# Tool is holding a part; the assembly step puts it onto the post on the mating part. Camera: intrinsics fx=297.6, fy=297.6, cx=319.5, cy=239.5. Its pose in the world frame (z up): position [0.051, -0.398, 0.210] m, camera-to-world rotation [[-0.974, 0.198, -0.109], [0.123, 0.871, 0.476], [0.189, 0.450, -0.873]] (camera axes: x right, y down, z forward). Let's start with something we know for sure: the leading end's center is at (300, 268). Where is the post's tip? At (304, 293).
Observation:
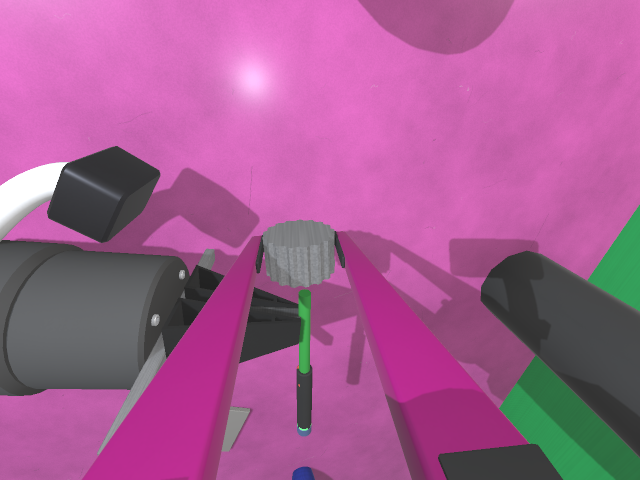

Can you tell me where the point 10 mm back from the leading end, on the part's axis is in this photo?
(299, 250)

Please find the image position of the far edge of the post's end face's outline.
(304, 289)

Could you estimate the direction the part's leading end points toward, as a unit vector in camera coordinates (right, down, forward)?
[0.02, 0.91, 0.41]

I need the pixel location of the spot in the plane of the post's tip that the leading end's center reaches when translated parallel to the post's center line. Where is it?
(301, 289)

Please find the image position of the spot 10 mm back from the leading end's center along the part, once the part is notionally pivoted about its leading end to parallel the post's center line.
(300, 250)

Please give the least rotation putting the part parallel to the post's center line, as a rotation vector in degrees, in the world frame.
[-4, 1, -2]

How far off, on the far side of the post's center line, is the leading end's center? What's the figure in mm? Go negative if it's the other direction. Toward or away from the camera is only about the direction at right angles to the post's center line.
+3

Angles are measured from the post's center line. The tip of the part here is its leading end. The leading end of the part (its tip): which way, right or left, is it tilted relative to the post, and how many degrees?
Right, 3°

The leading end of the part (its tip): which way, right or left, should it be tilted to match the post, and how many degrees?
Left, 3°

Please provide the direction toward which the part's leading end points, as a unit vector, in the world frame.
[0.11, 0.99, 0.05]

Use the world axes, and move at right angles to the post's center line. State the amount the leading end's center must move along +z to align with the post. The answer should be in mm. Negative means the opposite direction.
+3

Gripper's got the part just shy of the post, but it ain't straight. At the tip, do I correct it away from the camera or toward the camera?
Away

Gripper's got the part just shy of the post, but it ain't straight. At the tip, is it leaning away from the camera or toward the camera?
Toward
